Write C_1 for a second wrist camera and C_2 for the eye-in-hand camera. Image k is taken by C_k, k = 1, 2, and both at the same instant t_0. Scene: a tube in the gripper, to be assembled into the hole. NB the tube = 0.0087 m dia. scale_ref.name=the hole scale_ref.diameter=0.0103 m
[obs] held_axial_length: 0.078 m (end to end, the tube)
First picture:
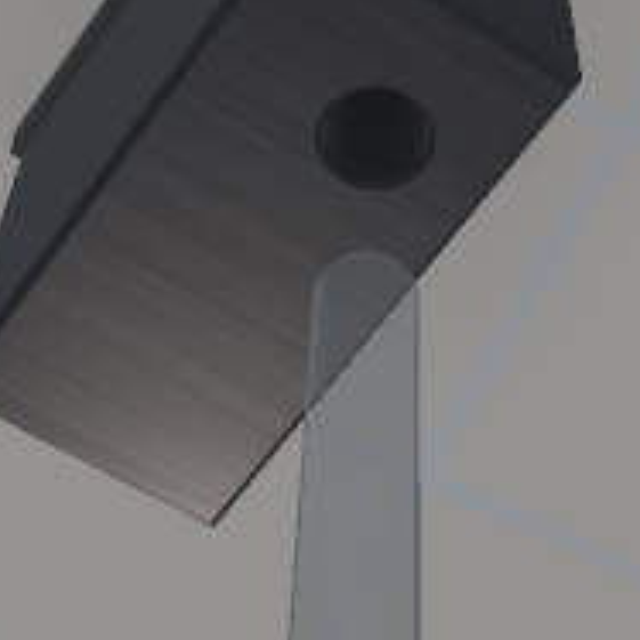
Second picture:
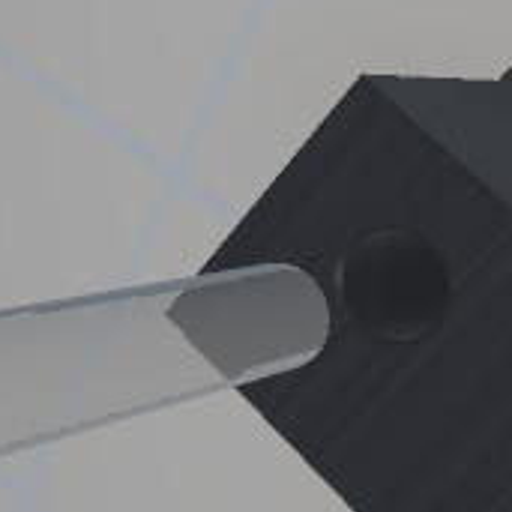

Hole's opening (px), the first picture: (375, 138)
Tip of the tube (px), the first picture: (366, 291)
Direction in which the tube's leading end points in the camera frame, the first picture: [-0.02, -0.47, 0.88]

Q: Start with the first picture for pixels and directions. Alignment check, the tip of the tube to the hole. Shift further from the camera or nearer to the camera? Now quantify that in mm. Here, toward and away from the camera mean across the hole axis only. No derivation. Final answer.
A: Nearer, 0.1 mm

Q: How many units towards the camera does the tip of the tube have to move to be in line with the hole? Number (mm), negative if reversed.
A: 0.1
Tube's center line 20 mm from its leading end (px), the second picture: (171, 341)
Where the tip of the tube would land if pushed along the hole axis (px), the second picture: (393, 289)
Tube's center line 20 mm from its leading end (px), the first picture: (361, 443)
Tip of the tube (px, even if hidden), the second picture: (283, 315)
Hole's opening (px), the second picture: (392, 285)
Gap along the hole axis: 25.5 mm
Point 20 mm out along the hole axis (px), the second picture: (308, 304)
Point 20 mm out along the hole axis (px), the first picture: (372, 254)
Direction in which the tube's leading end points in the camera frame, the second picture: [0.56, 0.00, 0.83]
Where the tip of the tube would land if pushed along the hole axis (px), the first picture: (372, 139)
